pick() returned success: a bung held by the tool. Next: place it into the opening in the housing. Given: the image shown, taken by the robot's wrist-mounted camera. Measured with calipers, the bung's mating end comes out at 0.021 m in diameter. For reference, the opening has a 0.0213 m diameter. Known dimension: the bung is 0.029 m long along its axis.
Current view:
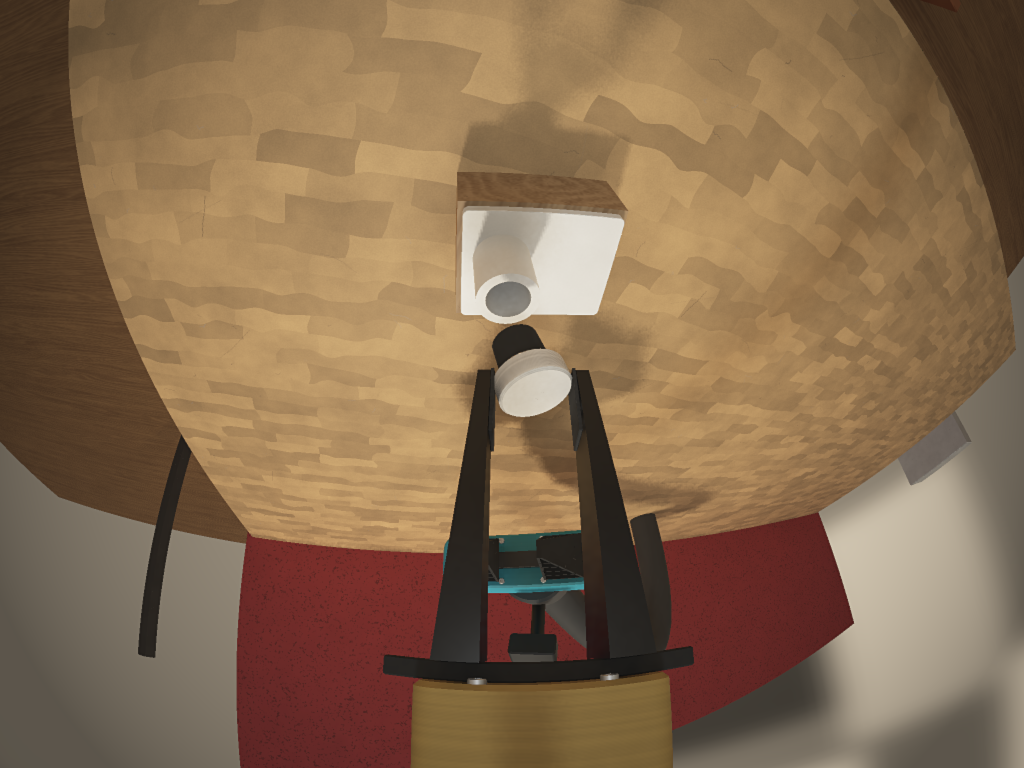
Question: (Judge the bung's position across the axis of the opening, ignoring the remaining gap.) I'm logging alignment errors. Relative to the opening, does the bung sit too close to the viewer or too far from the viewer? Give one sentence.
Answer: It sits too far from the viewer.
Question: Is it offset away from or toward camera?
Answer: Away
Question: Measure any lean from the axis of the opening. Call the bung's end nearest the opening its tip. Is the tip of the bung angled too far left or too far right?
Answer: Too far left
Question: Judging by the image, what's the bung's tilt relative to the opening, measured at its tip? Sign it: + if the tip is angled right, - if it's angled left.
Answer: -10°
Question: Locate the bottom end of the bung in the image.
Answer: (514, 341)
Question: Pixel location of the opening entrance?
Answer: (508, 299)
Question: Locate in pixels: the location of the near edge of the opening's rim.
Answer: (505, 281)
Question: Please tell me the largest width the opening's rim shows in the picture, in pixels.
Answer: 46
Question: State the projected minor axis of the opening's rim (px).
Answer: 35
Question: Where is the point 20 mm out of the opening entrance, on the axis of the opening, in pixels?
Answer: (513, 329)
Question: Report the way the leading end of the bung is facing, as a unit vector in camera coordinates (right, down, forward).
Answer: [-0.29, -0.75, 0.59]
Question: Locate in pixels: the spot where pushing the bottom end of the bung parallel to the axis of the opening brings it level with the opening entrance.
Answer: (508, 303)
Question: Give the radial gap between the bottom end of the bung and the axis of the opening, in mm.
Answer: 2
